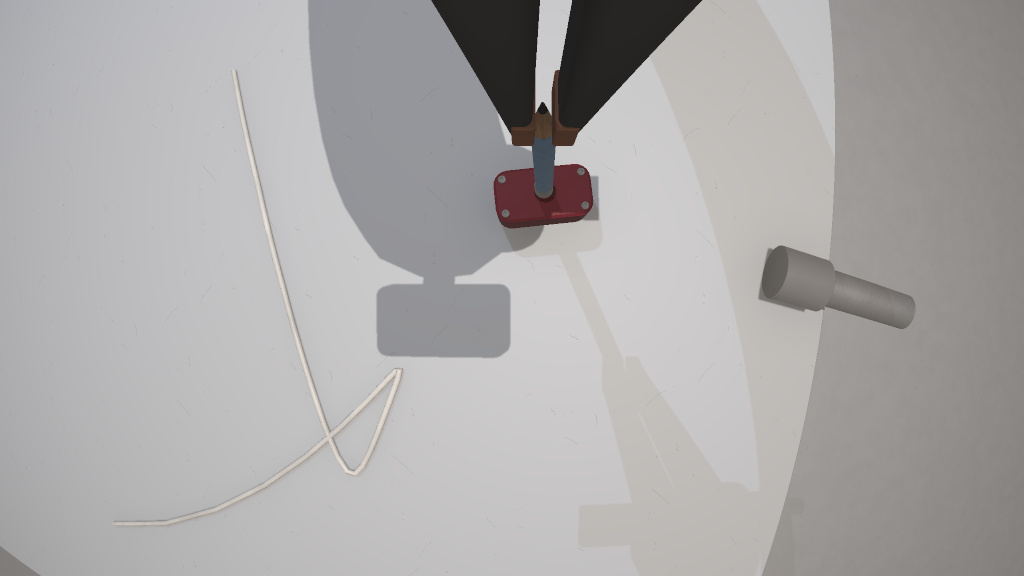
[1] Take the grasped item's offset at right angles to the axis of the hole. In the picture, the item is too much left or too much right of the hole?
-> Too much left
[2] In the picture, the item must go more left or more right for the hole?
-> More right
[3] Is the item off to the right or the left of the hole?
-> It's off to the left.
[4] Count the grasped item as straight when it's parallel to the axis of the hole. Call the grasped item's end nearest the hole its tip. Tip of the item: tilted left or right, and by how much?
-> Right by 3°
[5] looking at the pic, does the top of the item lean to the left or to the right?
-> left
